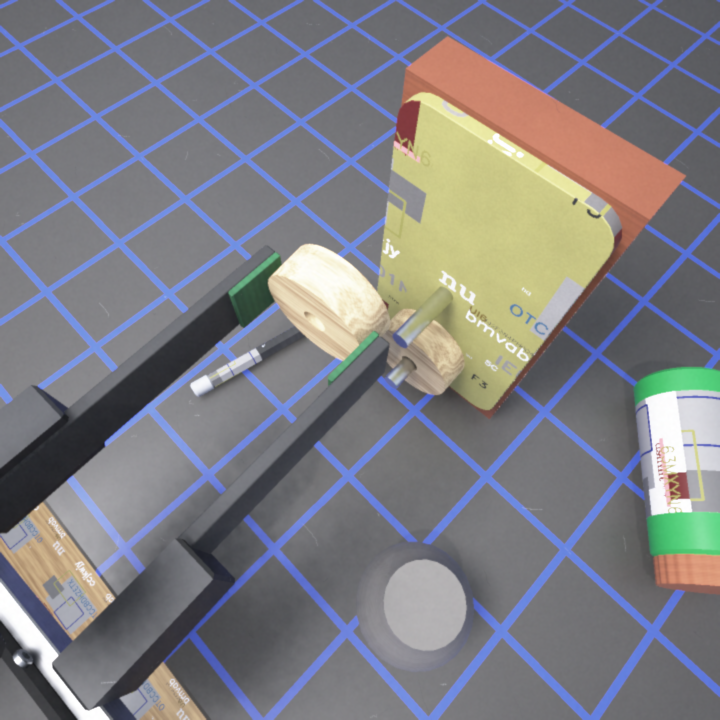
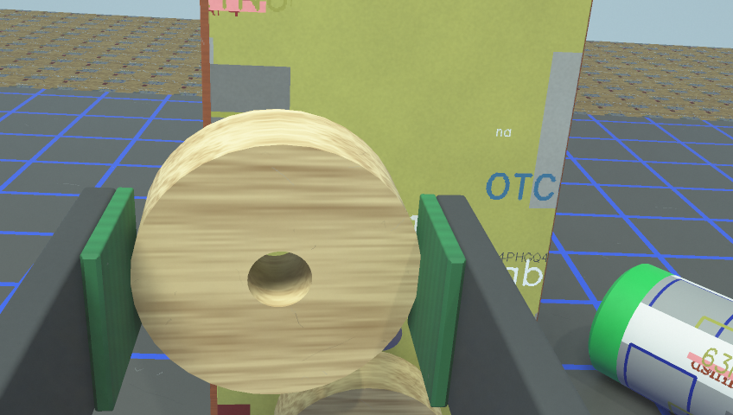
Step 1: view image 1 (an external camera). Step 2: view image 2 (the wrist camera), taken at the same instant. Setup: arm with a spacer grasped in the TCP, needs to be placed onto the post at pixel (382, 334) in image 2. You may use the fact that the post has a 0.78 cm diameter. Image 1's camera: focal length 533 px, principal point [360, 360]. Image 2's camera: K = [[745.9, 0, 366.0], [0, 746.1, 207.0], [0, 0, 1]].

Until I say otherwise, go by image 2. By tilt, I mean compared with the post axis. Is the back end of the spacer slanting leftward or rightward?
It slants rightward.

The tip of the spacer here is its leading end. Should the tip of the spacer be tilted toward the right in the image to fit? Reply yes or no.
yes

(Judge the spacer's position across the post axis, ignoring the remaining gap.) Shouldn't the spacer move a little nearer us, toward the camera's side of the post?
No

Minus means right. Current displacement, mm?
17.0 mm

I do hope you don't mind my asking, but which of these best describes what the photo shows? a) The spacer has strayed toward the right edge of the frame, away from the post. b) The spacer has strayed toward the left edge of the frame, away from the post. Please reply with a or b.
b

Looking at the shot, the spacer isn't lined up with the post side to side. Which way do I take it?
Right

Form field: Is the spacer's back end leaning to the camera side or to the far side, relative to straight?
The back end leans 3° to the far side.

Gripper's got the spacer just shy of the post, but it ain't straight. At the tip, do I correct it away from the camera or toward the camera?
Away
